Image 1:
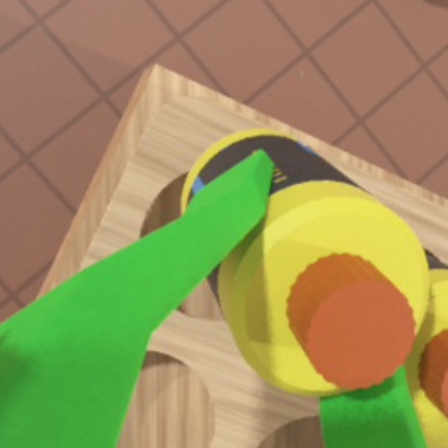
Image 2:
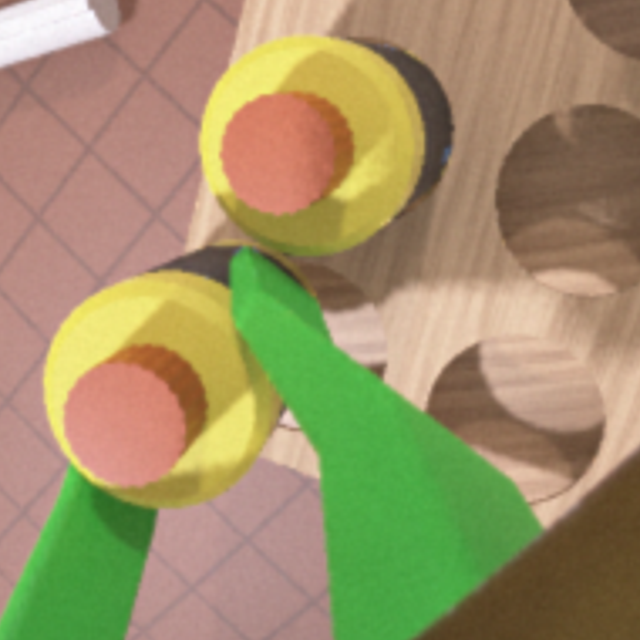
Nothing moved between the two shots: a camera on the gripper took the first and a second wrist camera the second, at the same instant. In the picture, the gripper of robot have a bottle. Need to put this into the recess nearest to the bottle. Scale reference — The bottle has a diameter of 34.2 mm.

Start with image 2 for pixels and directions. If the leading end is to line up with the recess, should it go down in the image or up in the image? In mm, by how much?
Down, 6 mm
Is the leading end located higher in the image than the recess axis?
Yes
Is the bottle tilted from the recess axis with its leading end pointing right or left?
Left
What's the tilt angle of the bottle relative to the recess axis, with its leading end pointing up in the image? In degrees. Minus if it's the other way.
-4
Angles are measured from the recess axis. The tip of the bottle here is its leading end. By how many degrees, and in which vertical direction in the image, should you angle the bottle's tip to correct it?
4° up
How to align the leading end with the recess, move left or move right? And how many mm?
Right, 12 mm
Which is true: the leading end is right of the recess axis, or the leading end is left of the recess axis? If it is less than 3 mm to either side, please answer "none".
Left
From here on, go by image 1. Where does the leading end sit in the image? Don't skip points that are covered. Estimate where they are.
[254, 199]
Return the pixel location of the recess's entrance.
[219, 242]
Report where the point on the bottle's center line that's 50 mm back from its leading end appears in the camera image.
[317, 278]
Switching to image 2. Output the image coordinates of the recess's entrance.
[299, 348]
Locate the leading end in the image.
[239, 322]
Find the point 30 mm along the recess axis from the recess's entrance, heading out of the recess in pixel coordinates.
[251, 395]
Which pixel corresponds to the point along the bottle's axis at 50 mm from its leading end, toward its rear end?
[171, 383]
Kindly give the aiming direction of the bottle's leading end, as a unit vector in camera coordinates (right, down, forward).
[0.21, -0.06, 0.98]
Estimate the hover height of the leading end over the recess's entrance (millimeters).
4 mm
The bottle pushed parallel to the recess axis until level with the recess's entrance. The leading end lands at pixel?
[246, 317]
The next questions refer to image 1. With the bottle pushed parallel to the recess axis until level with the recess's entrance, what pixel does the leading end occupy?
[251, 197]
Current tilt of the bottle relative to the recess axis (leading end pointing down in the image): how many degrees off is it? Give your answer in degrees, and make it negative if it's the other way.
-9
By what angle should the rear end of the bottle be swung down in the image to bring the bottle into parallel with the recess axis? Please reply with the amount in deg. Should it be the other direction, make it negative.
-9
